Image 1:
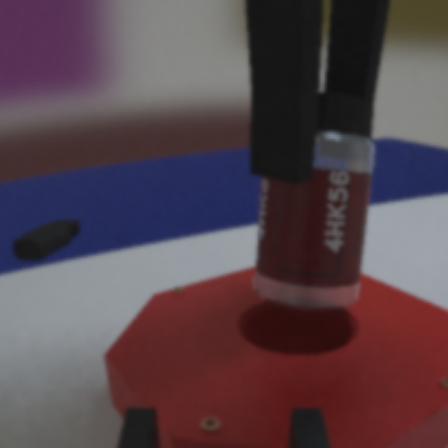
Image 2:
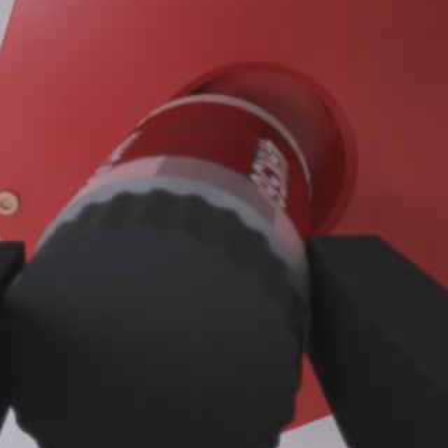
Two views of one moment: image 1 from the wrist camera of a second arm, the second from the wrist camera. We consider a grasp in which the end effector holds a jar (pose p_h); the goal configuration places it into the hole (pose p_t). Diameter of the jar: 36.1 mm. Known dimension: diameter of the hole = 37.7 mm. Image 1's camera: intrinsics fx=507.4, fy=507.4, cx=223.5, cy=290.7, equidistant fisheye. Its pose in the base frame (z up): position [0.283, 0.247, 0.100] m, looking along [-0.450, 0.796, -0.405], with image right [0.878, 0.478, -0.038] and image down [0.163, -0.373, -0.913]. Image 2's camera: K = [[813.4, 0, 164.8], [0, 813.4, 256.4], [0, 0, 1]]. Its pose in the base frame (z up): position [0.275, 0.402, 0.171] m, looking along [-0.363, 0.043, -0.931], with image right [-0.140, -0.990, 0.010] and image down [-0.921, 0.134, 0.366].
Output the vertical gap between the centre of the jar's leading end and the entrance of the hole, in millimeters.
6.6 mm

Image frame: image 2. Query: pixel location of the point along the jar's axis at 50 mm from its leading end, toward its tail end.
(168, 303)

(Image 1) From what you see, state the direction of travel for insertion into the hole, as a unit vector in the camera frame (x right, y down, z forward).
[0.04, 0.91, 0.41]

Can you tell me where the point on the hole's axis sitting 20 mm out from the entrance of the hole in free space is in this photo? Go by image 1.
(299, 268)

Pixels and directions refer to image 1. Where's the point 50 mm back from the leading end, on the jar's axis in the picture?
(318, 150)

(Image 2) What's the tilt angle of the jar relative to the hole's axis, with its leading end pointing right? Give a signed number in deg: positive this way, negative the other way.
10

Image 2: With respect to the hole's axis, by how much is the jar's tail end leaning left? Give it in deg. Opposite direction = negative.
10

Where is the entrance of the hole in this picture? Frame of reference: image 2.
(250, 171)

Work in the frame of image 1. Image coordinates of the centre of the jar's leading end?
(305, 296)

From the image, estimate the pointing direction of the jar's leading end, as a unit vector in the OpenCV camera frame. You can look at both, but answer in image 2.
[0.16, -0.37, 0.92]

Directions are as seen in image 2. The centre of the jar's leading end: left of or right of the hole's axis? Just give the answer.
Left

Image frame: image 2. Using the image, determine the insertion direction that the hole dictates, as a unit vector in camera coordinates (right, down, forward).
[-0.01, -0.37, 0.93]

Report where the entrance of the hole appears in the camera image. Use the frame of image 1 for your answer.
(298, 323)

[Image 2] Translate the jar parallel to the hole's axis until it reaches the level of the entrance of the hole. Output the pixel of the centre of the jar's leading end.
(209, 180)

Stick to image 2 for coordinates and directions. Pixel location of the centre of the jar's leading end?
(211, 190)

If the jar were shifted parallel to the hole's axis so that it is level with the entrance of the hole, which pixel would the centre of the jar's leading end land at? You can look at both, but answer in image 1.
(304, 313)

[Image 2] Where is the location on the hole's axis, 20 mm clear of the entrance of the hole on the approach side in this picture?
(262, 203)

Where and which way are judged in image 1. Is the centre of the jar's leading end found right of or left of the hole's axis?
Right

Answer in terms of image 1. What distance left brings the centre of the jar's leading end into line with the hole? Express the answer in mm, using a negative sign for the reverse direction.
2.2
